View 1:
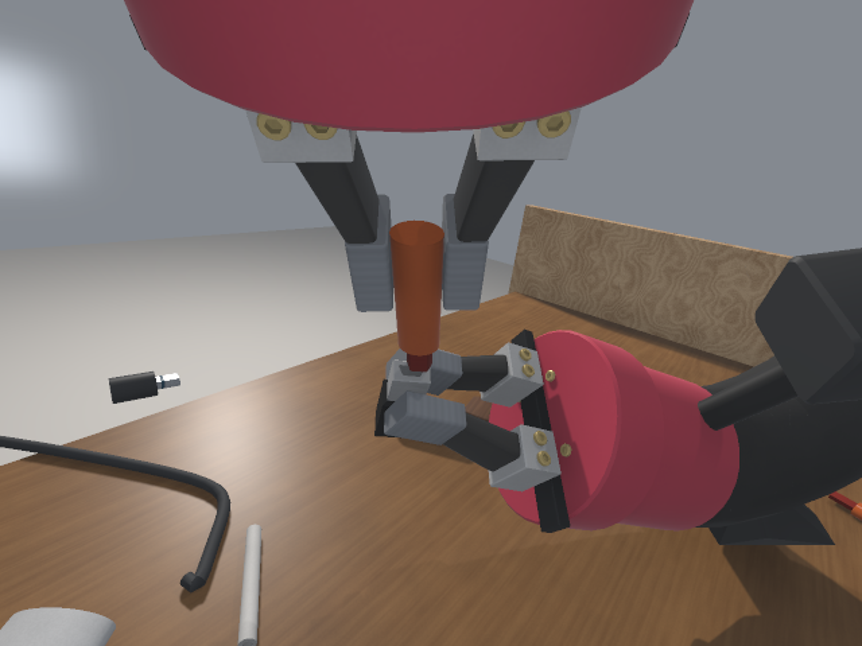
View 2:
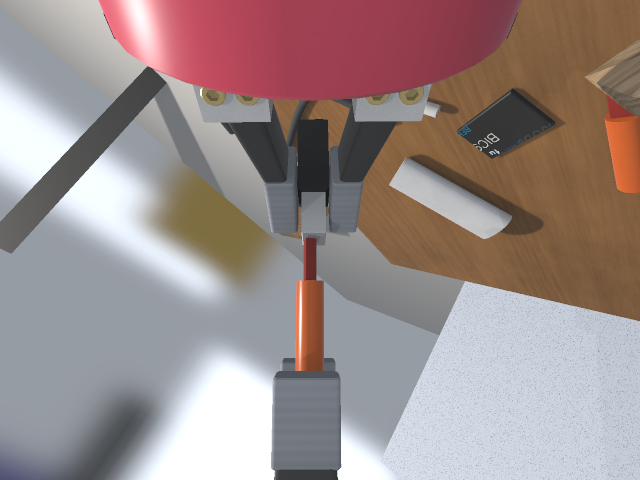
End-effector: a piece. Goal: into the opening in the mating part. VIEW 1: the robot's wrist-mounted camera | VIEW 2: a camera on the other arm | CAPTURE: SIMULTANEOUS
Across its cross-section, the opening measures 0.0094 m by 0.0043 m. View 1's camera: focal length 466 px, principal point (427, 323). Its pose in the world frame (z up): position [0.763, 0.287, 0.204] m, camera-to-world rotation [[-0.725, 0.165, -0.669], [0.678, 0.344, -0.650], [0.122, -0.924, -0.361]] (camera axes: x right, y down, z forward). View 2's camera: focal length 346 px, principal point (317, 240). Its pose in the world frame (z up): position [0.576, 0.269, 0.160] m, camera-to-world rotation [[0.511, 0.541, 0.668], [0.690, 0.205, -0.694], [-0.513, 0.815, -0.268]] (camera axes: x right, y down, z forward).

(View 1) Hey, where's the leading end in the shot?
(419, 367)

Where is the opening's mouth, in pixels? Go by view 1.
(411, 370)

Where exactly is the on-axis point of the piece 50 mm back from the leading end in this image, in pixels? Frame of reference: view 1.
(417, 269)

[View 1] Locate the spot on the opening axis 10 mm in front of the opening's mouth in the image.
(416, 355)

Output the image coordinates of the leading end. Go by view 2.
(310, 239)

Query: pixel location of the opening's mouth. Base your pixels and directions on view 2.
(313, 239)

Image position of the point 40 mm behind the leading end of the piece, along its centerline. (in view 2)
(309, 357)

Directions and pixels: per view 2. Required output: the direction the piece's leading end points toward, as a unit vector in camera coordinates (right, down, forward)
[0.00, -0.99, 0.16]

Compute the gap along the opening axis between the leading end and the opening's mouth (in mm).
1 mm

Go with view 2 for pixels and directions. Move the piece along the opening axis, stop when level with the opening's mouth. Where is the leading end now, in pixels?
(310, 237)

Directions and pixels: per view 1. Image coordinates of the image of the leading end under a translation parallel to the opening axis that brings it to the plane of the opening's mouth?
(418, 368)

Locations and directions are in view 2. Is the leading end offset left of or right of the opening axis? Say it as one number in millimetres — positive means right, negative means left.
-1

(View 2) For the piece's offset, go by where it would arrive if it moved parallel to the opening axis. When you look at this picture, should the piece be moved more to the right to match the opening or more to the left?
right

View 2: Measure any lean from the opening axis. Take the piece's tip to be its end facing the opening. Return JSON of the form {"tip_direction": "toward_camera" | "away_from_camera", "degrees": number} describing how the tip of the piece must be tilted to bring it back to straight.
{"tip_direction": "away_from_camera", "degrees": 11}

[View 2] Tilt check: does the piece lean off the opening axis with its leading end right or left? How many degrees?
Right, 1°

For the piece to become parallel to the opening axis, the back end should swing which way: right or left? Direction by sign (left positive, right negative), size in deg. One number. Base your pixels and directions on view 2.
-1

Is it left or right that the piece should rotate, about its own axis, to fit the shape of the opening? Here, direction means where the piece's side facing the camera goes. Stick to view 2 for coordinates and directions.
Left

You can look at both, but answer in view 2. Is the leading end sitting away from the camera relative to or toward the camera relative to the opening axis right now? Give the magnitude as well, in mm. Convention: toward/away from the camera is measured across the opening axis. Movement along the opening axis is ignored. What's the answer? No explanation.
Toward, 2 mm

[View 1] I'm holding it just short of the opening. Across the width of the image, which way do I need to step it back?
To the left.

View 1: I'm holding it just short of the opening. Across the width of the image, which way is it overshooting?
To the right.
